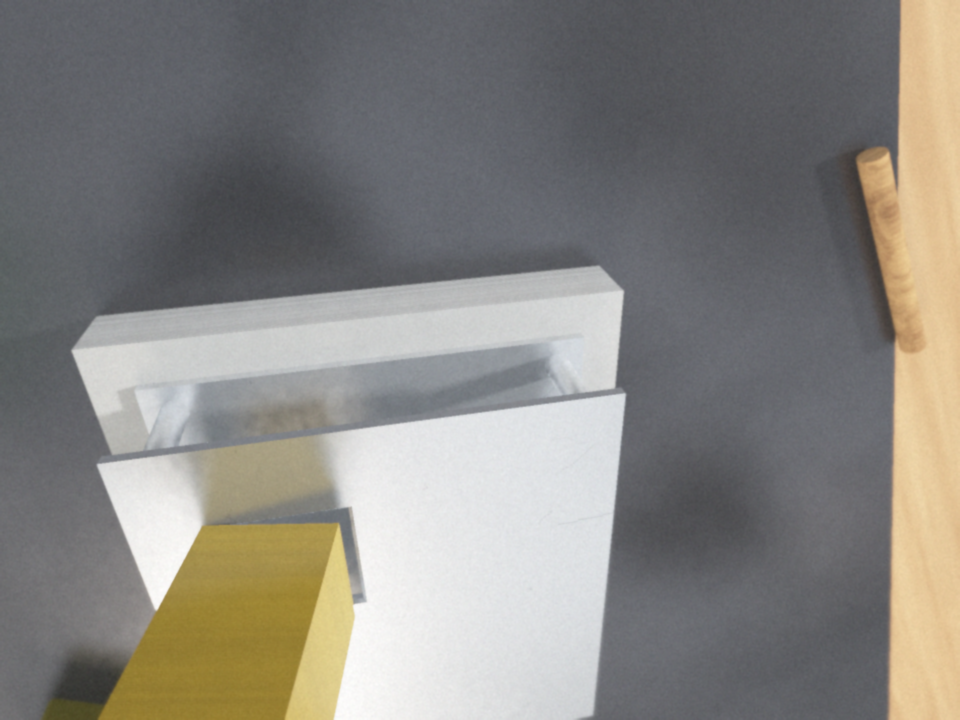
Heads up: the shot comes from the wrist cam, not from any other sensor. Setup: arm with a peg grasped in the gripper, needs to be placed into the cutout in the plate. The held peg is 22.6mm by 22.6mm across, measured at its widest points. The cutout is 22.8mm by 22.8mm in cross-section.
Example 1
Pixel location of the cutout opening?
[291, 568]
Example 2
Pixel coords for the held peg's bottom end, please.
[282, 573]
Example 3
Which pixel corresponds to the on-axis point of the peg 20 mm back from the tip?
[244, 680]
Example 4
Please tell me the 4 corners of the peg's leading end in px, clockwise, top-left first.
[201, 525], [338, 523], [355, 616], [231, 618]
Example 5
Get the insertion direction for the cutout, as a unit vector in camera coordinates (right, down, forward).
[-0.19, -0.48, 0.85]
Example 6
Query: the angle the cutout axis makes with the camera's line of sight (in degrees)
46 deg
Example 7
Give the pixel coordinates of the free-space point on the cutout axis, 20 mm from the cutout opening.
[284, 668]
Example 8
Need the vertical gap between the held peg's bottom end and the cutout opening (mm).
2.5 mm
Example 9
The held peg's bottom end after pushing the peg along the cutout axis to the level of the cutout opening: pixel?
[283, 562]
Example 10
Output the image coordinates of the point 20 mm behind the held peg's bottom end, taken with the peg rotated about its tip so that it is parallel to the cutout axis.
[273, 678]
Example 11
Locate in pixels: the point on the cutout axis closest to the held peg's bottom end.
[290, 578]
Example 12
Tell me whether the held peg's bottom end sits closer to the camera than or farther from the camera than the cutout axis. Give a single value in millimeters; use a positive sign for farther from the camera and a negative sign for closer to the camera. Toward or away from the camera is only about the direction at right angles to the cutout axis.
-1.4
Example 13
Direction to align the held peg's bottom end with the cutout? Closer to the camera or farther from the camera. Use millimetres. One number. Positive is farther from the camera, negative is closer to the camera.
1.4
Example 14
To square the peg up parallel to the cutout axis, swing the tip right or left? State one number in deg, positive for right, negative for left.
-11
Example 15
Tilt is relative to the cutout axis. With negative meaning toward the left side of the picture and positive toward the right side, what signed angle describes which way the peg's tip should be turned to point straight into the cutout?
-11°
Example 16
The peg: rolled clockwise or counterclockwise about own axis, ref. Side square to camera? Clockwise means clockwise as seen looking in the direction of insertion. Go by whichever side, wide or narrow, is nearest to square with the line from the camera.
Counterclockwise
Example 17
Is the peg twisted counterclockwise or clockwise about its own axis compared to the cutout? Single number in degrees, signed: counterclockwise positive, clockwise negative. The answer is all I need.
0
